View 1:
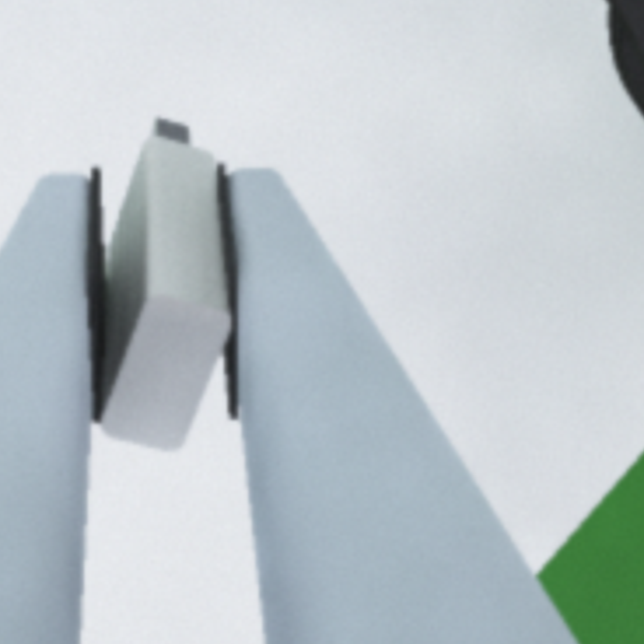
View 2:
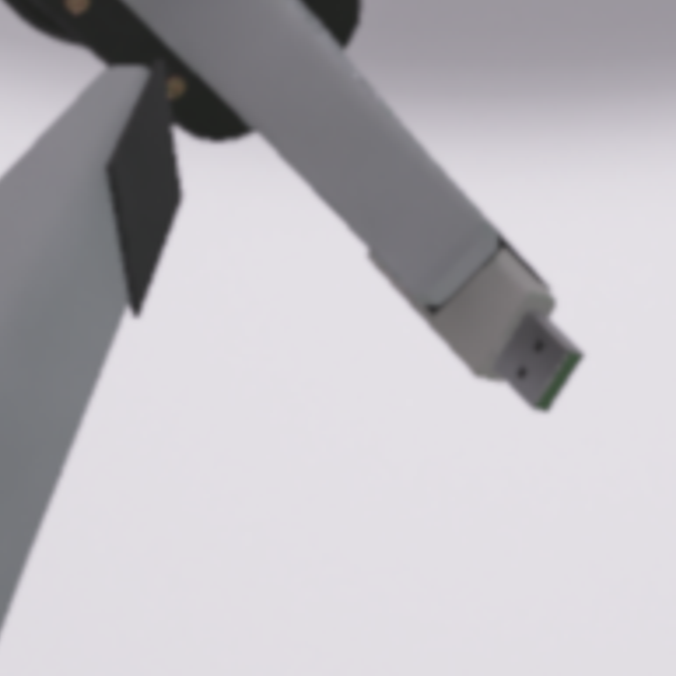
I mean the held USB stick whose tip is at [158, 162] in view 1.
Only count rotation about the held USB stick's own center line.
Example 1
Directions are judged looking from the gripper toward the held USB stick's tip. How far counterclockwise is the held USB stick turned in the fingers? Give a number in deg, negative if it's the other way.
-19
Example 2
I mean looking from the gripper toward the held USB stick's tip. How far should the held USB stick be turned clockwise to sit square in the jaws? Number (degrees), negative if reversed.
-19
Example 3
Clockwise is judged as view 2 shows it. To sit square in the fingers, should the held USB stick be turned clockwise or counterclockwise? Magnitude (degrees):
19 deg clockwise
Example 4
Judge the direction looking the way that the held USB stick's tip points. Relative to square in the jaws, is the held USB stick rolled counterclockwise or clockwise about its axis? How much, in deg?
19 deg clockwise
